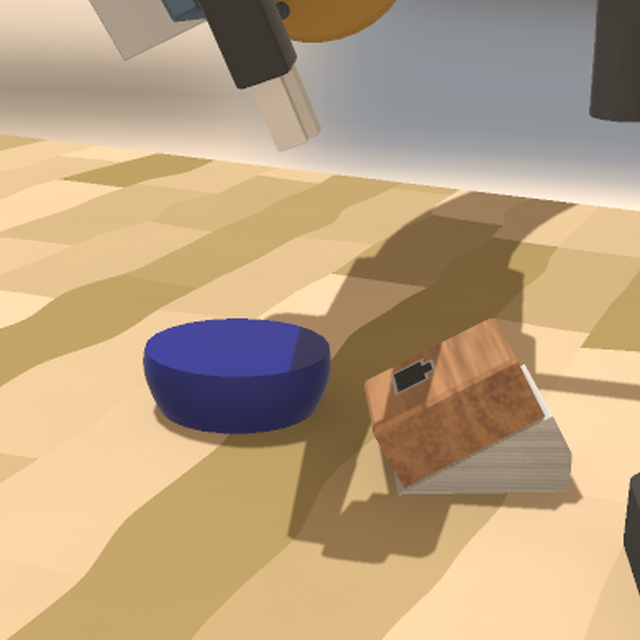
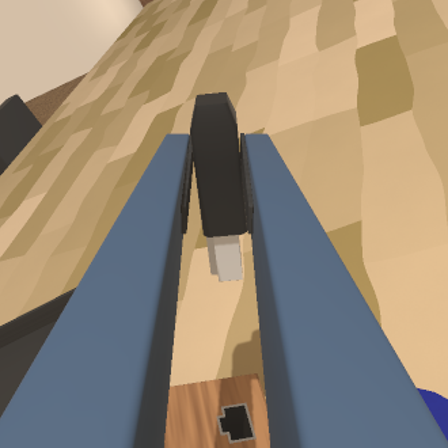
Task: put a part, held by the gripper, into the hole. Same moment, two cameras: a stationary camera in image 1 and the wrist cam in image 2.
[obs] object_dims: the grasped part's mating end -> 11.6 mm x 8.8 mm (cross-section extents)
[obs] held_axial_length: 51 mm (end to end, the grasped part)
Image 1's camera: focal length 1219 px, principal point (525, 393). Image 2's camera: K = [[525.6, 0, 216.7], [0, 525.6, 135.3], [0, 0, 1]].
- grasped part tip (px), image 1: (296, 140)
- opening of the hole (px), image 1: (409, 376)
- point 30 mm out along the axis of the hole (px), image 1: (350, 268)
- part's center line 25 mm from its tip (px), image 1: (249, 28)
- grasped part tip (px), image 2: (230, 268)
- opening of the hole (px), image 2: (238, 422)
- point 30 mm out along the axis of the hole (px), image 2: (239, 352)
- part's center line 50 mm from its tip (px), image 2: (211, 101)
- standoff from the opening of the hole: 60.8 mm
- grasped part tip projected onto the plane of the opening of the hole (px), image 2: (228, 422)
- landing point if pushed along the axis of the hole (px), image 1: (421, 371)

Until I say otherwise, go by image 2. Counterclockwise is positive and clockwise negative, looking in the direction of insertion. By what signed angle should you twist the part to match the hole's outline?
+10.8°

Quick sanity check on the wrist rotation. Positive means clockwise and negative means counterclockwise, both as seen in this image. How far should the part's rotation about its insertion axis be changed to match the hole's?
-10.8°

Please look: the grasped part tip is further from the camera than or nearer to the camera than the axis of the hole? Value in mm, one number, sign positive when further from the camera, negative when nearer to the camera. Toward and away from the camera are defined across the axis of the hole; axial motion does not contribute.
-0.3

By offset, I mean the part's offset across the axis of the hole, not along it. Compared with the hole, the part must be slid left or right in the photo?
Right

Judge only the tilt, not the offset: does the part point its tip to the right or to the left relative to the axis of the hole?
right

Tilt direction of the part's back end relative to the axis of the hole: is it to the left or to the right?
left

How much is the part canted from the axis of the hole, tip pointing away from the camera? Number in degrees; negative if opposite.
-1.6

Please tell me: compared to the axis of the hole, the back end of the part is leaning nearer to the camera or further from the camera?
further

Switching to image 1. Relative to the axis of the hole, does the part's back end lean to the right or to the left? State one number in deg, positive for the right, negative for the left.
5.3

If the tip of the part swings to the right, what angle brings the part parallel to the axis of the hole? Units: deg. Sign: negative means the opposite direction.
5.3
